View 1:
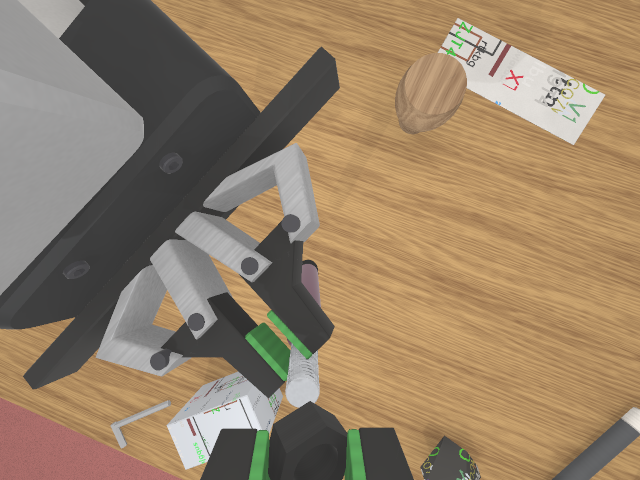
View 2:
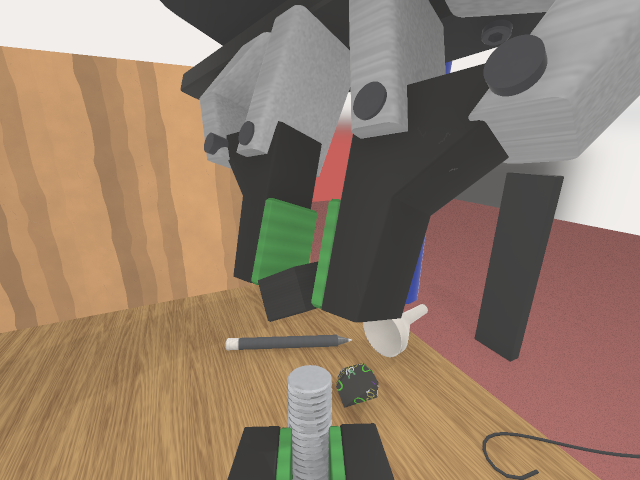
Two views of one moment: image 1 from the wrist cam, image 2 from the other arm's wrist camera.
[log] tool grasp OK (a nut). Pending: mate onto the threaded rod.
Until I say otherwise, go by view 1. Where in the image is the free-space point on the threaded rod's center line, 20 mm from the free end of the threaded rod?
[298, 474]
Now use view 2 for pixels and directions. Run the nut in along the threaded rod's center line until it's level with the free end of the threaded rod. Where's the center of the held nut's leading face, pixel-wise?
[309, 377]
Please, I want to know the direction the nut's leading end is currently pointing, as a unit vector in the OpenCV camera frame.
[0.28, 0.94, -0.19]
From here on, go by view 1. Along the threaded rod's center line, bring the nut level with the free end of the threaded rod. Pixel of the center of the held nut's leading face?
[302, 393]
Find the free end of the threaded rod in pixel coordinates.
[302, 393]
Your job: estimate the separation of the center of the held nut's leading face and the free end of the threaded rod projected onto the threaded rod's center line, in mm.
12.4 mm
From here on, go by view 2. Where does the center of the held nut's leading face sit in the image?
[309, 309]
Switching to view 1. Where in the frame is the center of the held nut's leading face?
[300, 436]
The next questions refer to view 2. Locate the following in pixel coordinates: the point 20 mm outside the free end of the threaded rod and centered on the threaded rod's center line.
[308, 265]
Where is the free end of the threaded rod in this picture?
[309, 376]
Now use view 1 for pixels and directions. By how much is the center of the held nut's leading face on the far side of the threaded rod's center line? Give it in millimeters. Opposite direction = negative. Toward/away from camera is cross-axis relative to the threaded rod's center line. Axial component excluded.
0.0
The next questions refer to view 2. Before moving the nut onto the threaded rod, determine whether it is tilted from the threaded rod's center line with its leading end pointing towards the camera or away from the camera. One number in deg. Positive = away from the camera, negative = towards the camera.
-21
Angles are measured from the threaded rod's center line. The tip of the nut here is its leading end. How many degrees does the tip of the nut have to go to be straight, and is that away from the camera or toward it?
21°, away from the camera
